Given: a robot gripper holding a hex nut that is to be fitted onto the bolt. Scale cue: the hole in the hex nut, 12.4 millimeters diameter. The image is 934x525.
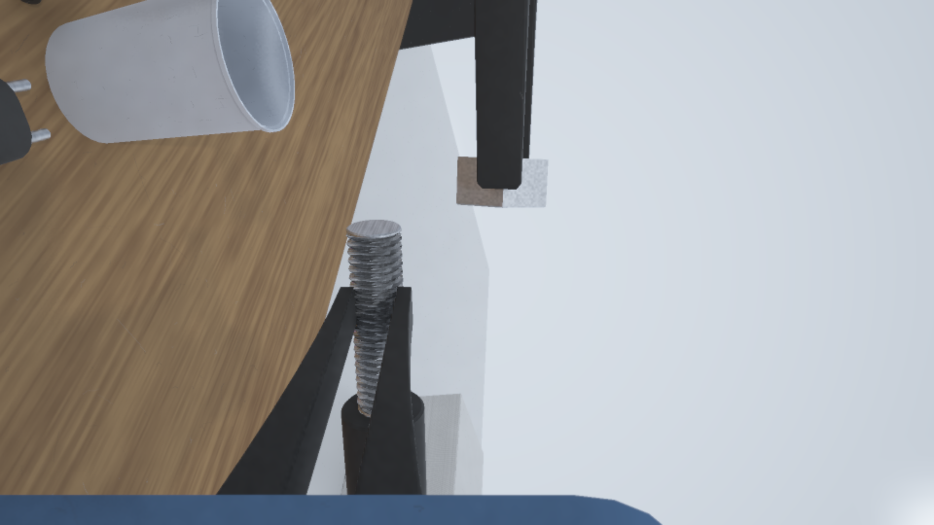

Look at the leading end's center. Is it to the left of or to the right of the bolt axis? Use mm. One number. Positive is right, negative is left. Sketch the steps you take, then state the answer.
Leading end at (499, 204), bolt at (373, 226)
Gap along the axis ≈ 2.6 mm
Pushed straight on, it lands at (499, 215)
Its miss has a component of 125.9 px right
Scale that way ≈ 4.6 px/mm
Offset = 125.9 / 4.6 = 27.4 mm
=> 27.4

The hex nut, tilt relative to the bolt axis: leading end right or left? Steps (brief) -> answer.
Leading end at (499, 204)
10 mm back along its center line: (501, 158)
If it were straight, that would be at (500, 159)
The difference has a component of 1.9 px right
At about 4.56 px/mm, that's 1.9 / 4.56 = 0.4 mm
Its tail end leans asin(0.4 / 10) = 2° that way, so its leading end points left
=> left

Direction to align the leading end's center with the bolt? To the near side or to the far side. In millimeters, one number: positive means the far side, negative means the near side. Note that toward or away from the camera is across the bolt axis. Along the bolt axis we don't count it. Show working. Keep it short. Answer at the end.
Leading end at (499, 204), bolt at (373, 226)
Gap along the axis ≈ 2.6 mm
Pushed straight on, it lands at (499, 215)
Its miss has a component of 9.7 px to the far side
Scale that way ≈ 1.3 px/mm
Offset = 9.7 / 1.3 = 7.5 mm
=> -7.5

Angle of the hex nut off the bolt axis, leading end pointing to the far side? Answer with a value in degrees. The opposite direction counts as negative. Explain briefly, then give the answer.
If it were straight, the hex nut would be seen about 75° from end-on
It's seen about 86° from end-on
Its tail end leans 86 - 75 = 11° to the far side, so its leading end points to the near side
=> -11

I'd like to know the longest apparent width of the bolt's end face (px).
55 px

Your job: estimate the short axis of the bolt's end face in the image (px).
16 px

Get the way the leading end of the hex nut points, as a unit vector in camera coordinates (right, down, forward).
[-0.03, 0.99, 0.15]
